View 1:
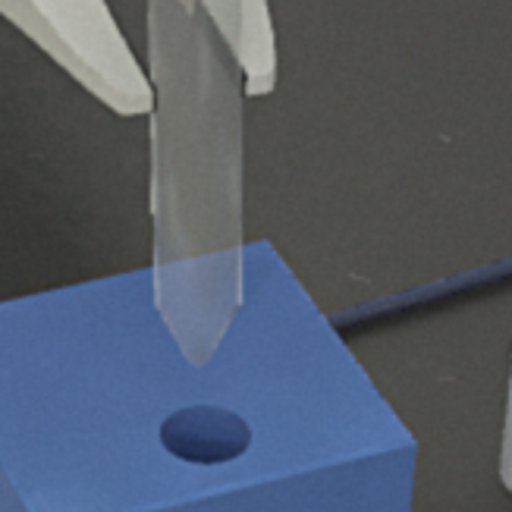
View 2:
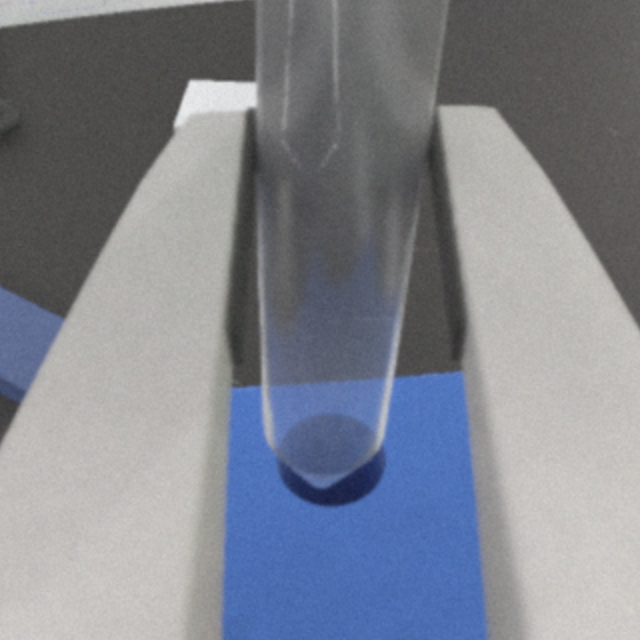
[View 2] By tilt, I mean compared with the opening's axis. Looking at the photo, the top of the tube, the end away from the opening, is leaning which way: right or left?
right
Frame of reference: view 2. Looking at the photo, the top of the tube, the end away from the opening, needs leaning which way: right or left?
left
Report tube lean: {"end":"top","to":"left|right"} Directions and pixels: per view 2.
{"end":"top","to":"right"}
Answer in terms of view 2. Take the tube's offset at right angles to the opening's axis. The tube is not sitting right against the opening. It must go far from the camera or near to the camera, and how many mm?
Far from the camera, by 9 mm.
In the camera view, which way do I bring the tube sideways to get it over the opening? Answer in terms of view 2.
To the right
